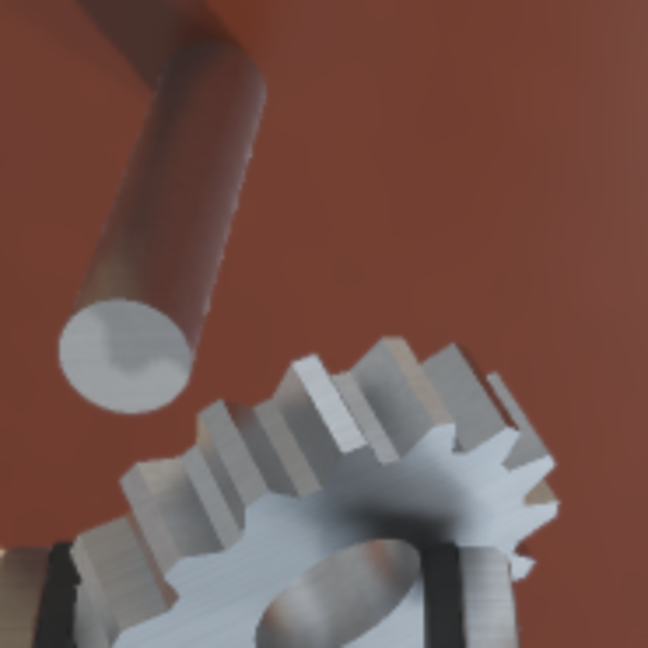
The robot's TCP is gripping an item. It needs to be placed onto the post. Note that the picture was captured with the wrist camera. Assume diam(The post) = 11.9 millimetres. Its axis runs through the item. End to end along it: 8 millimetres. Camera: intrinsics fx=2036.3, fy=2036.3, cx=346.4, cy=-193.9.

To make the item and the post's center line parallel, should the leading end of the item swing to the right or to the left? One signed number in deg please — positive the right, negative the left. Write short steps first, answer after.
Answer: Leading end at (291, 512)
10 mm back along its center line: (349, 622)
If it were straight, that would be at (275, 605)
The difference has a component of 78.7 px to the right
At about 13.64 px/mm, that's 78.7 / 13.64 = 5.8 mm
Its back end leans asin(5.8 / 10) = 35° that way, so its leading end points to the left
Answer: 35
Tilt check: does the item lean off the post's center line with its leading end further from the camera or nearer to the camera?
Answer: nearer
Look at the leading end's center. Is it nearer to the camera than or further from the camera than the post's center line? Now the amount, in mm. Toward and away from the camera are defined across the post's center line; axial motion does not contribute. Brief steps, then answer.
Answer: Leading end at (291, 512), post at (124, 356)
Gap along the axis ≈ 21.9 mm
Pushed straight on, it lands at (322, 344)
Its miss has a component of 61.2 px nearer to the camera
Scale that way ≈ 9.47 px/mm
Offset = 61.2 / 9.47 = 6.5 mm
Answer: 6.5 mm nearer
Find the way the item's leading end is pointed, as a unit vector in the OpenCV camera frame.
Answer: [-0.45, -0.57, 0.69]
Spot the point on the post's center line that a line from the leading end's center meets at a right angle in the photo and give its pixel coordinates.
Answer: (69, 524)
